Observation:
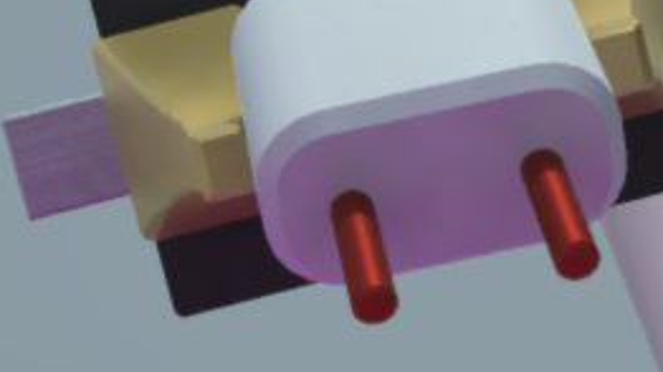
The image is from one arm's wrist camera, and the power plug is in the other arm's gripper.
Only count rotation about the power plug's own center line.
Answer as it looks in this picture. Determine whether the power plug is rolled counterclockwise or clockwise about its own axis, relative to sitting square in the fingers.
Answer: Clockwise

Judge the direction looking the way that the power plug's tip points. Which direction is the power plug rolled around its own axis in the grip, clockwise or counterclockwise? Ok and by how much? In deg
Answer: Counterclockwise, 3 degrees

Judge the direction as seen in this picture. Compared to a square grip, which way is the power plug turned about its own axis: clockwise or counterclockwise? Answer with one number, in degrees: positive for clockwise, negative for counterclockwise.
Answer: +3

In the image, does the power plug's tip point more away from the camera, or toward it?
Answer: Toward
